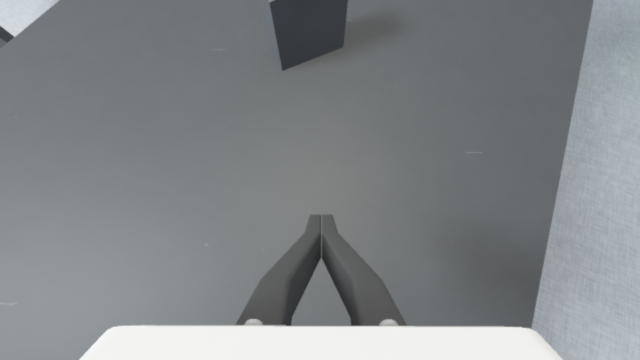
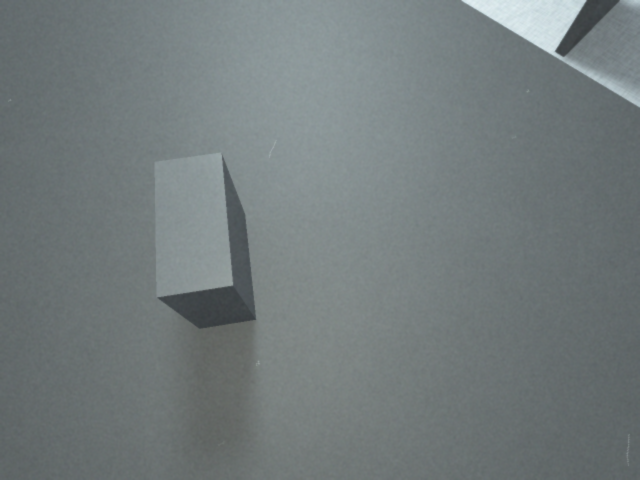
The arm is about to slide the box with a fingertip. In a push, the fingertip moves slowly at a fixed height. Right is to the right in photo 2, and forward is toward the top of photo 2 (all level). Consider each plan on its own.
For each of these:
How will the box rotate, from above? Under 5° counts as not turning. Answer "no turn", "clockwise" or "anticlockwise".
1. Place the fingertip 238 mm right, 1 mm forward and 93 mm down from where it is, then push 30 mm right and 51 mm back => no turn
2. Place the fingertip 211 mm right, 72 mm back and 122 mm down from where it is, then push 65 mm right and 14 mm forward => clockwise
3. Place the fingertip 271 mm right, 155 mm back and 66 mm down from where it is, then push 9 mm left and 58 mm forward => clockwise
